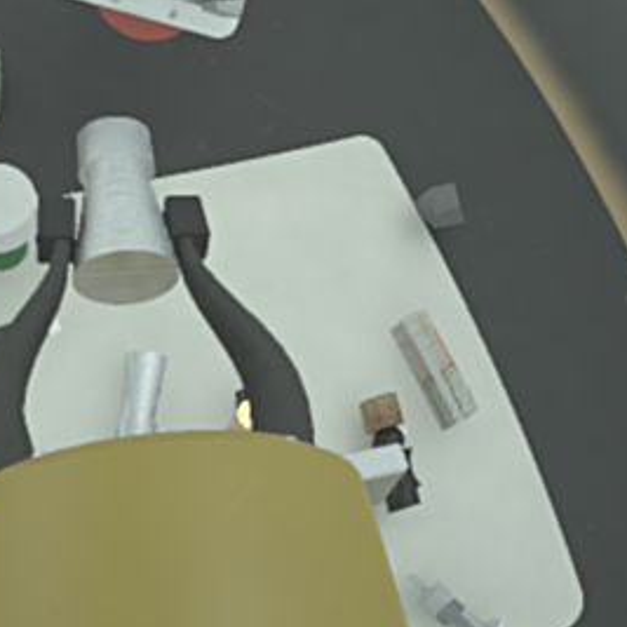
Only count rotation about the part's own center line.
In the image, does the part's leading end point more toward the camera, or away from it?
away
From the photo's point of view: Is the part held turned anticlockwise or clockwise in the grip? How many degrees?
anticlockwise, 5°
